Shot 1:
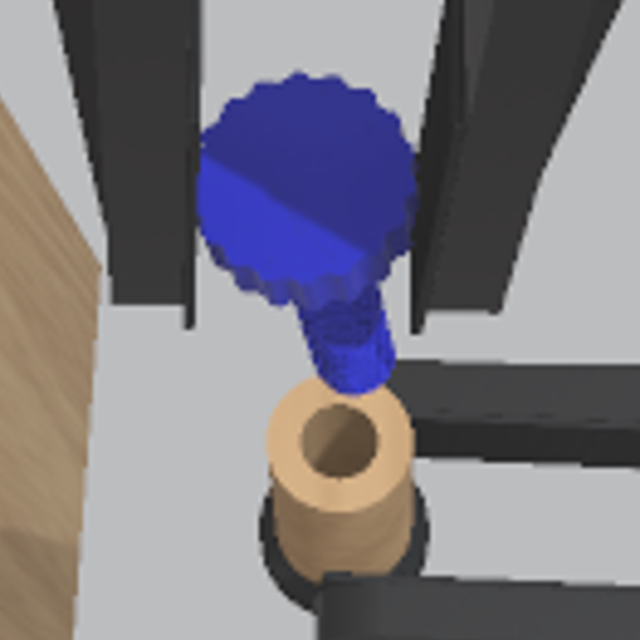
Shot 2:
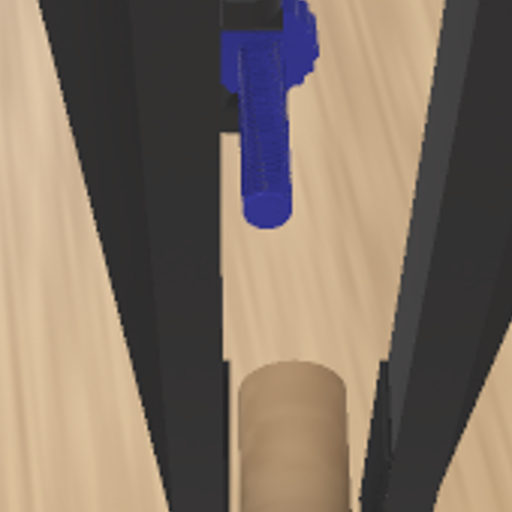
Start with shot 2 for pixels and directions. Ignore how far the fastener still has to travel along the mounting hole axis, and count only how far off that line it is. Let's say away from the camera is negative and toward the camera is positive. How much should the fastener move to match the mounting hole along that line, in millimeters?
-1.6 mm

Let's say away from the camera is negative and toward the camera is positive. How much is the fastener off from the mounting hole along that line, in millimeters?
+1.6 mm

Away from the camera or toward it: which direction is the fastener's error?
Toward the camera.

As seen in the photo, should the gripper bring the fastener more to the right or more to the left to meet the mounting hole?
It should bring it more to the right.

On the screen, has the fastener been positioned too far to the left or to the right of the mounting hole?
It has been positioned too far to the left.

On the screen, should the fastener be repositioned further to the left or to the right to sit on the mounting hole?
It should be repositioned further to the right.

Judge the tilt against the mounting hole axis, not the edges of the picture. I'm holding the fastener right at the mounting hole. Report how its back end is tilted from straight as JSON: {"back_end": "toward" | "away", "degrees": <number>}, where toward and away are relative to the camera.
{"back_end": "away", "degrees": 5}

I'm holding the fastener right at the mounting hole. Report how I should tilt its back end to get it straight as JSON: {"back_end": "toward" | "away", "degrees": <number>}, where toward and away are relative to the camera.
{"back_end": "toward", "degrees": 5}
